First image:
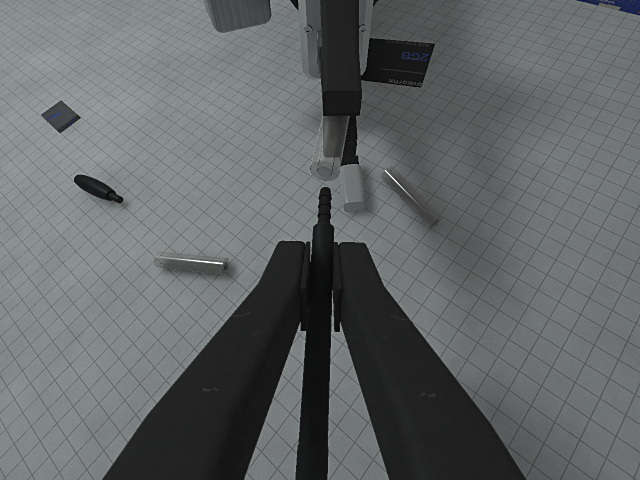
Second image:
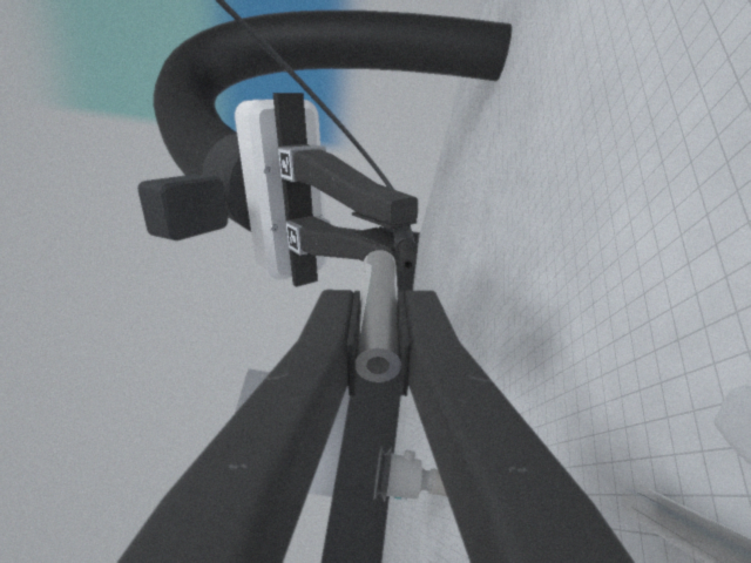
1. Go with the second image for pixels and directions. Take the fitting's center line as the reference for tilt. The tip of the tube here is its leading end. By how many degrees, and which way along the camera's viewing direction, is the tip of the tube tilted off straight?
7° toward the camera

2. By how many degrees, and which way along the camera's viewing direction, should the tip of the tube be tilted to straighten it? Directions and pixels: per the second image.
7° away from the camera

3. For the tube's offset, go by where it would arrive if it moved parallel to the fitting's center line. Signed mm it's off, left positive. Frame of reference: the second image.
9.8 mm

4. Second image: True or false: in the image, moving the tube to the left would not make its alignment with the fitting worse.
False

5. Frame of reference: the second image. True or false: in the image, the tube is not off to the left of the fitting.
False

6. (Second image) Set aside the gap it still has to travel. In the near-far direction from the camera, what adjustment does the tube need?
Move it farther from the camera.
